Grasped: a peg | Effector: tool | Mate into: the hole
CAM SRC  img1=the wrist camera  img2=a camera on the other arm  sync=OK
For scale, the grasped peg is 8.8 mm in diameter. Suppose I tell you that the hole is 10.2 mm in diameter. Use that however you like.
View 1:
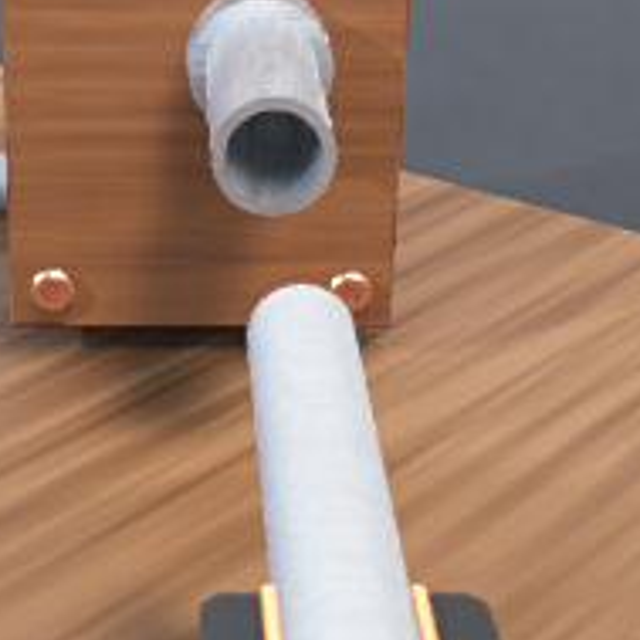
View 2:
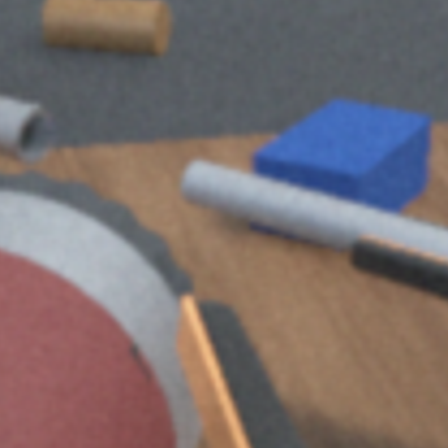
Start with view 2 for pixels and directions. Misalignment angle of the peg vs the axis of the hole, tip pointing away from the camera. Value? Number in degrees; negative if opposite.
0
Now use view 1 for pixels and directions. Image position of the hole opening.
(274, 157)
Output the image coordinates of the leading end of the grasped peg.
(300, 334)
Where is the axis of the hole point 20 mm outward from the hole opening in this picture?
(284, 226)
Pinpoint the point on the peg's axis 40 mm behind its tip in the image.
(338, 583)
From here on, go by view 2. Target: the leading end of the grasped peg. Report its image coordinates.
(194, 182)
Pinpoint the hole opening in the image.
(35, 136)
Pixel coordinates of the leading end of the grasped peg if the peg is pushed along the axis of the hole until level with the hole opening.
(35, 136)
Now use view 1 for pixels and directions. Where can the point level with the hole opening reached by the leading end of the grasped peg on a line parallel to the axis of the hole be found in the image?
(273, 157)
